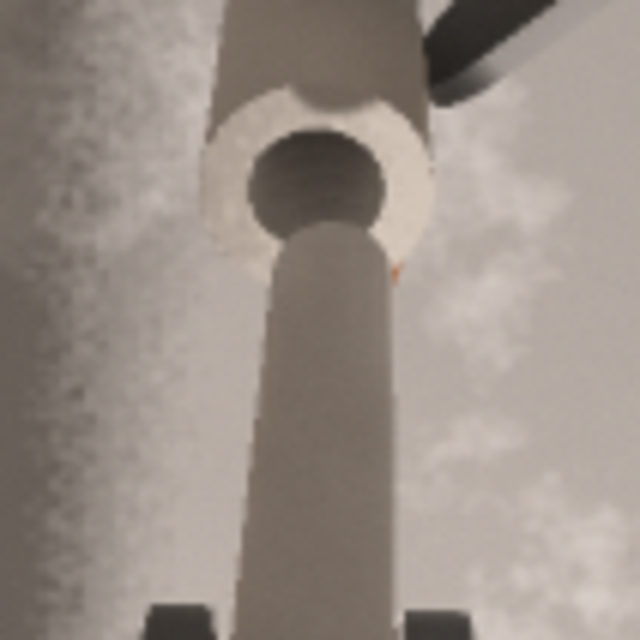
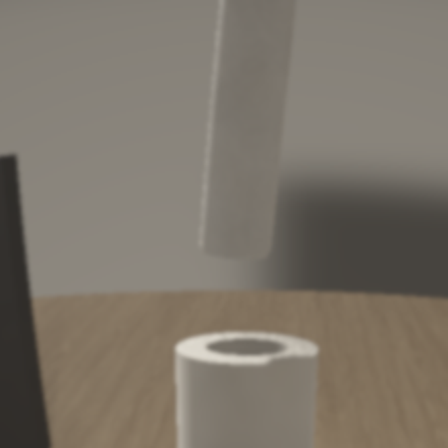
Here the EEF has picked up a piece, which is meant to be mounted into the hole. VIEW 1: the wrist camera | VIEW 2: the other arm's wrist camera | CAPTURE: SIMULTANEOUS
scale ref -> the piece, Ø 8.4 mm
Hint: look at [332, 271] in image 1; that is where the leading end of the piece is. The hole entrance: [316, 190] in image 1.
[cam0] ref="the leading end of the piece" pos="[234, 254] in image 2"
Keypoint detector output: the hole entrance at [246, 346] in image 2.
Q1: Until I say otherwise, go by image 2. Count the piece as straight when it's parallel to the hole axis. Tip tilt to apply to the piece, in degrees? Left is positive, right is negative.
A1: -4.1°
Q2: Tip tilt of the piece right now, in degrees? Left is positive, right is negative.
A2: +4.1°
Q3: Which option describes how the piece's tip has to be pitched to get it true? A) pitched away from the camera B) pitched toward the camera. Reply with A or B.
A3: B
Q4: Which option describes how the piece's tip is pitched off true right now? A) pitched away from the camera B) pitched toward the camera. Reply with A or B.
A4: A
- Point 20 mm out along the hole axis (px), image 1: [312, 314]
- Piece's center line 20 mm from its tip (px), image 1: [326, 390]
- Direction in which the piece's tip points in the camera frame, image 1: [0.00, -0.59, 0.81]
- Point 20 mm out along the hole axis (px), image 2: [249, 185]
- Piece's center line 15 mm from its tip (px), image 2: [245, 131]
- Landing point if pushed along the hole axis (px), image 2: [233, 346]
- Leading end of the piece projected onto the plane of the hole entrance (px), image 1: [333, 202]
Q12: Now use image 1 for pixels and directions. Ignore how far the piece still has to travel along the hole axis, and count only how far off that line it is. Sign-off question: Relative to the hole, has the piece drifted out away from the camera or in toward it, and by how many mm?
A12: Out away from the camera, 1 mm
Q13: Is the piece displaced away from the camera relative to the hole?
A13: Yes
